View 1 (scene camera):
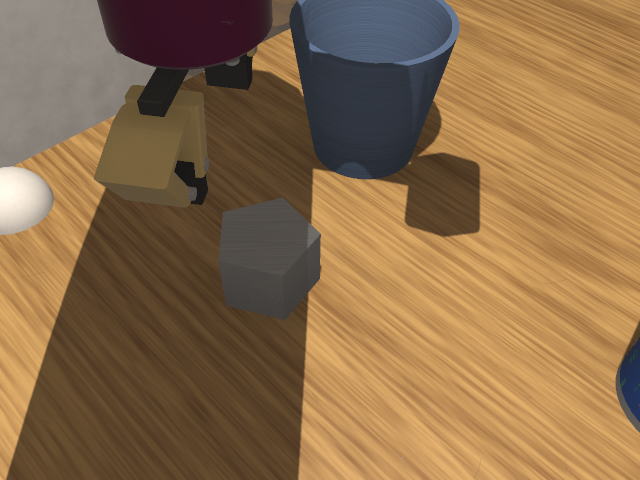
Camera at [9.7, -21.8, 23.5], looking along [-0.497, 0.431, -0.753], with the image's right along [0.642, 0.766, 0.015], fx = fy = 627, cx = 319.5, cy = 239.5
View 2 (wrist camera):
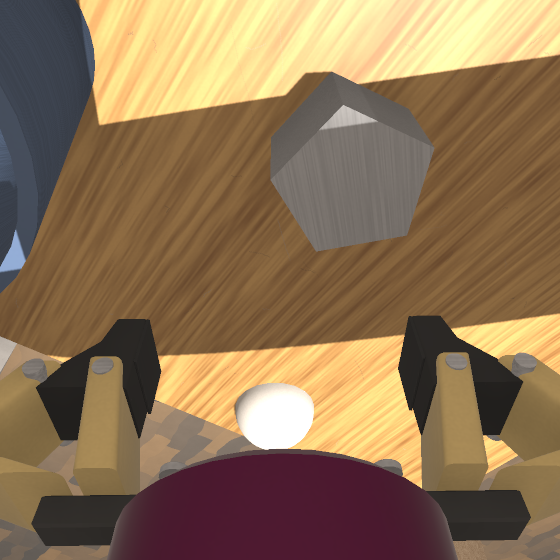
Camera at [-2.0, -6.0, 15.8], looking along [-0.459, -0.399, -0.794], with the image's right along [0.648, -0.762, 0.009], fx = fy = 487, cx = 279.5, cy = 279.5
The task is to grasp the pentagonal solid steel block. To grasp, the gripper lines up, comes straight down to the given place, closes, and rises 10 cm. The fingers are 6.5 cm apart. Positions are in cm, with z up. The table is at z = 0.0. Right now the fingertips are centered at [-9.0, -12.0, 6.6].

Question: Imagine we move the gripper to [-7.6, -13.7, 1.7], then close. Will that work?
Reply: No
